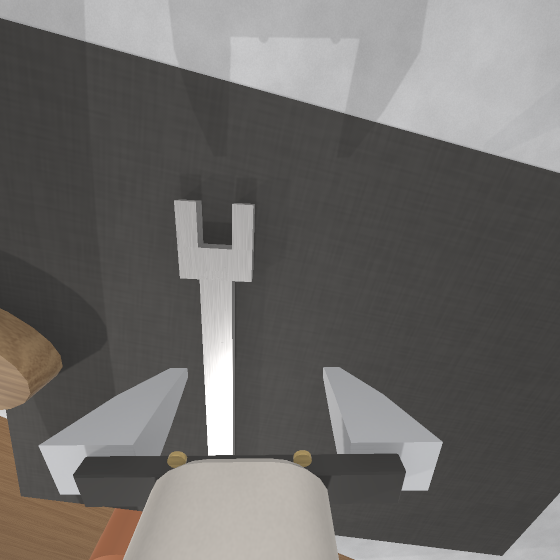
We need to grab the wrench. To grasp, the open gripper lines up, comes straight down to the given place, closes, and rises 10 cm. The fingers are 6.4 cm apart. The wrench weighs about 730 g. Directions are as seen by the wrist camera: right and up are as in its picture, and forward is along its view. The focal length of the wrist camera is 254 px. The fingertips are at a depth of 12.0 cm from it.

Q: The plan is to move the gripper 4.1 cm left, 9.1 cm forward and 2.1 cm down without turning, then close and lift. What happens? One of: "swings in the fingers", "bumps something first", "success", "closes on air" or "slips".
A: success
